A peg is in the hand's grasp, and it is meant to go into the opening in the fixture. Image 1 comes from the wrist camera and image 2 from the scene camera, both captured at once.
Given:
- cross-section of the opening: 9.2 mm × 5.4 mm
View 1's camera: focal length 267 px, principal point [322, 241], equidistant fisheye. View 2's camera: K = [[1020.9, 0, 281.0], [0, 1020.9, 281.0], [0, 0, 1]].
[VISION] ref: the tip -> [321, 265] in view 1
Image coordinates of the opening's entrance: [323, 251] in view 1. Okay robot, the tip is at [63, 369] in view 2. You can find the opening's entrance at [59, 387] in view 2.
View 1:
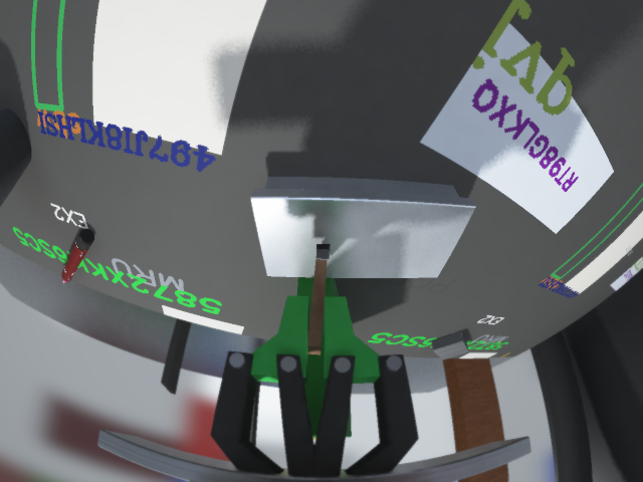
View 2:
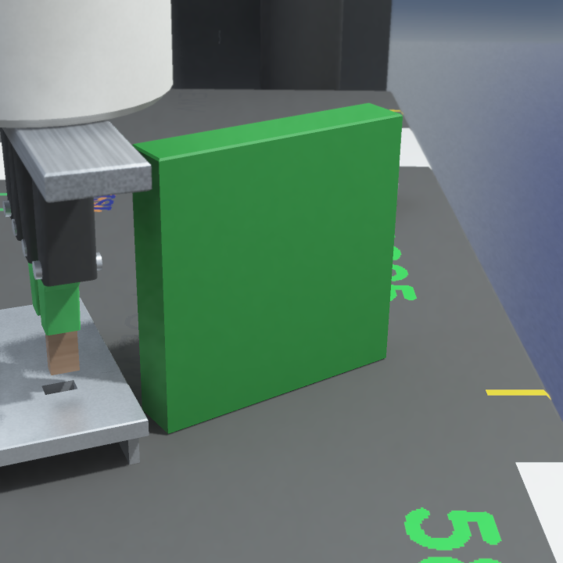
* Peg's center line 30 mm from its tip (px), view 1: [315, 337]
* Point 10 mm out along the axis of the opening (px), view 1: [322, 271]
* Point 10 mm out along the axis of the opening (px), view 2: [57, 356]
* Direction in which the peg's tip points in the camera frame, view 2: [-0.04, 0.88, 0.47]
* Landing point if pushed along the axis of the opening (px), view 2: [65, 387]
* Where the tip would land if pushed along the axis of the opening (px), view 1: [321, 254]

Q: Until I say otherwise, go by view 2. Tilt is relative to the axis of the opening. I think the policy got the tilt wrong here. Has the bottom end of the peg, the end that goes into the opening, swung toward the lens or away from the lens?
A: away

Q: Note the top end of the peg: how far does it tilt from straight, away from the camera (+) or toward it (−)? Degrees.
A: -4°

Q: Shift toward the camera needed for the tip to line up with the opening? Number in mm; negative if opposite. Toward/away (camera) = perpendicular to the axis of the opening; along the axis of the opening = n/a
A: 0

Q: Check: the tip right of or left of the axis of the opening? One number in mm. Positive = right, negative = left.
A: 2

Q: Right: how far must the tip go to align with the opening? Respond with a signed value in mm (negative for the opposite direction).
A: -2
